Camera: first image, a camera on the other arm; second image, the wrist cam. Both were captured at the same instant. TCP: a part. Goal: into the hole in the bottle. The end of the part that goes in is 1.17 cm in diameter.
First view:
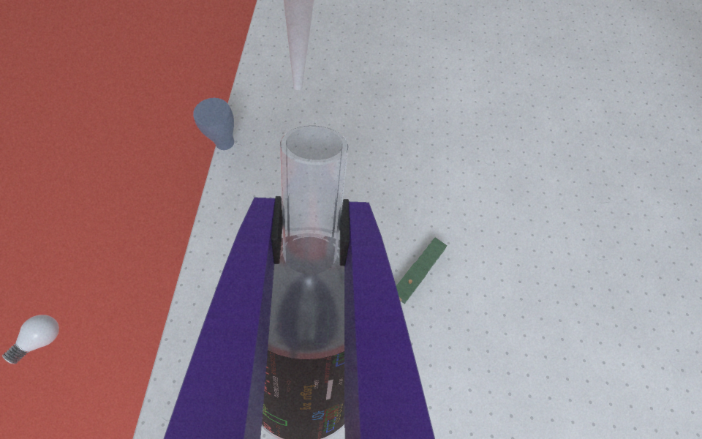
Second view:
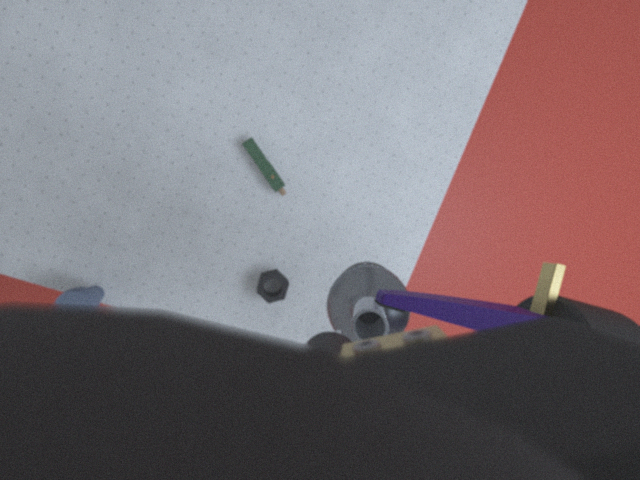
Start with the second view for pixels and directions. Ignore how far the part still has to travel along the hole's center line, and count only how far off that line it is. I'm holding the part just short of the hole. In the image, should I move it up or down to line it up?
up
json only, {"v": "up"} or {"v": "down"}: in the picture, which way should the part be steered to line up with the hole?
{"v": "up"}
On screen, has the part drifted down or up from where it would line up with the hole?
Down
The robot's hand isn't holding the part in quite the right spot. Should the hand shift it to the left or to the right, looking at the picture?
It should shift it to the right.
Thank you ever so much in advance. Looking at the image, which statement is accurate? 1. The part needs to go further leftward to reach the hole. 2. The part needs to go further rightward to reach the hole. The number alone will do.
2
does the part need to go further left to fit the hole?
no
